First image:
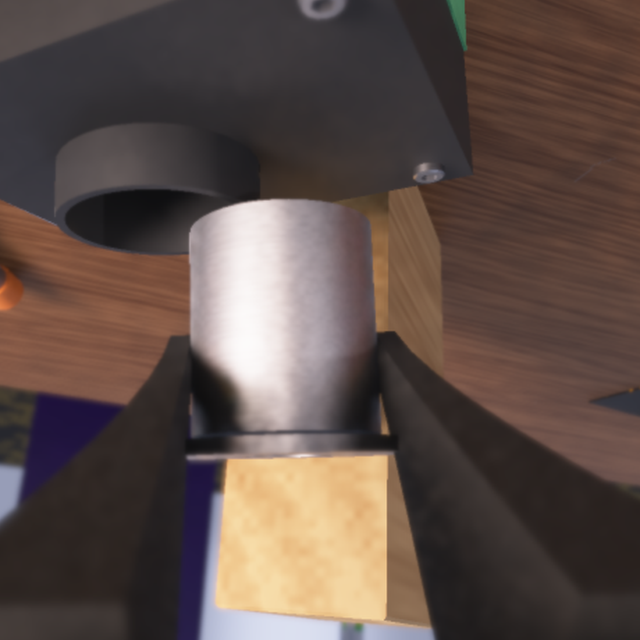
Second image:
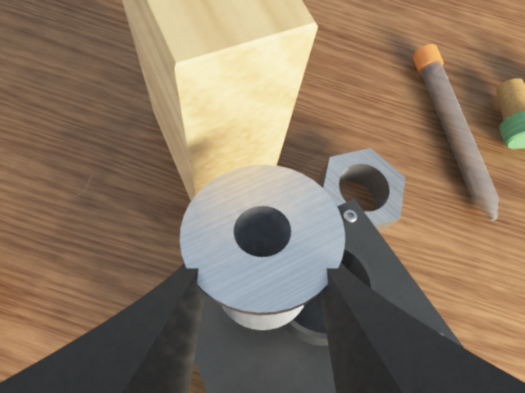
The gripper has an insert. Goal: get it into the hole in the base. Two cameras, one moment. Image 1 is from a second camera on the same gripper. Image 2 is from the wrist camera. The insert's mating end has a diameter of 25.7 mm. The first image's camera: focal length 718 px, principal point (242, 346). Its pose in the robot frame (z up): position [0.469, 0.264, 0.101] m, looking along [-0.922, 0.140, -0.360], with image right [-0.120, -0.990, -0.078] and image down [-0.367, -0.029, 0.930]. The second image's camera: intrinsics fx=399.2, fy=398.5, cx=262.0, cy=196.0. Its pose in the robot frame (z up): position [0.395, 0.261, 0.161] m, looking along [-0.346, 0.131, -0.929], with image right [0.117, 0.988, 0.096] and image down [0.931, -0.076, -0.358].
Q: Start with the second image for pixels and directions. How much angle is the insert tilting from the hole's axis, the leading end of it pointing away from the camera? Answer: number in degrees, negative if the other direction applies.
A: 0.0
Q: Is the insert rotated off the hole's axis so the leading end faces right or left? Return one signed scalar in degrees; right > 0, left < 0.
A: 0.0
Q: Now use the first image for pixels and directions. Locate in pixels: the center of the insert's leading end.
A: (280, 233)
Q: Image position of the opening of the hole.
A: (159, 224)
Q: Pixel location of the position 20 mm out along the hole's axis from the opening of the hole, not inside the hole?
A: (159, 362)
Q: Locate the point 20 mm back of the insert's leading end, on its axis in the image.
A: (284, 371)
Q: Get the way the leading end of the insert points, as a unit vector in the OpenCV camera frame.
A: [-0.02, -0.98, 0.17]
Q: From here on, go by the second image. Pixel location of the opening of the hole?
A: (323, 285)
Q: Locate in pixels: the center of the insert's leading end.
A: (262, 282)
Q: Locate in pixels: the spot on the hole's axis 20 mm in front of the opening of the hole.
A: (334, 256)
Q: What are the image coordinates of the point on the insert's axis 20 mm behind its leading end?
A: (262, 253)
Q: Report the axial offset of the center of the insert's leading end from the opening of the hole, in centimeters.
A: 0.15 cm
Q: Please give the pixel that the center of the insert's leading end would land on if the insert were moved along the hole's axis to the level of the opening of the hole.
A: (262, 284)
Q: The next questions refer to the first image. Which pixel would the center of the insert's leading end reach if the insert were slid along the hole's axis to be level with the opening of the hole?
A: (279, 223)
